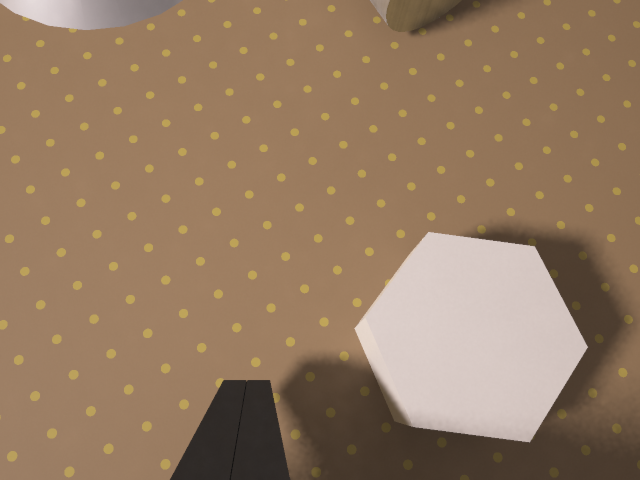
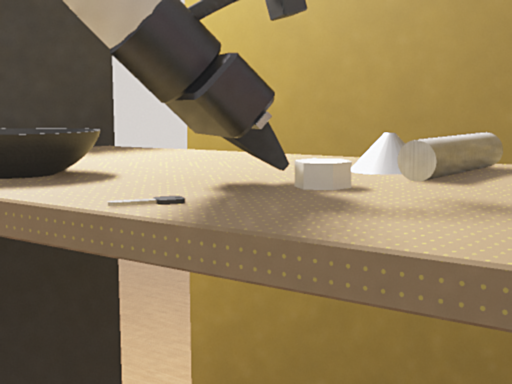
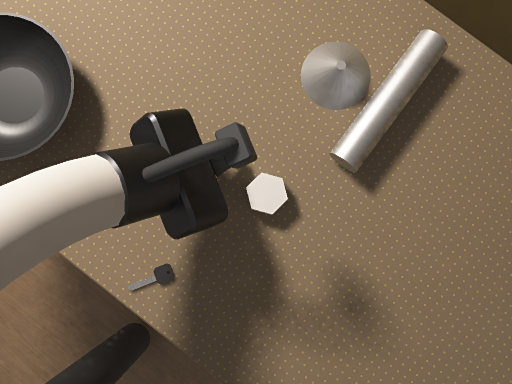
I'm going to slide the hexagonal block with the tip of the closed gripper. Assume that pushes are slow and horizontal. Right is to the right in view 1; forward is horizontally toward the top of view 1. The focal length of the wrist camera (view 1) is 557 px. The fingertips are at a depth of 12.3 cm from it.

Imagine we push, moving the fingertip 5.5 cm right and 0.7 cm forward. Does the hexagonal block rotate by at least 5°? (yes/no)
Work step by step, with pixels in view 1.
The push goes from (247, 391) to (489, 361).
In view 1, it goes mostly right.
The center of mass is at (461, 337).
The push's line passes below the center of mass.
Pushing right, below the center of mass, turns it counterclockwise.
Answer: yes
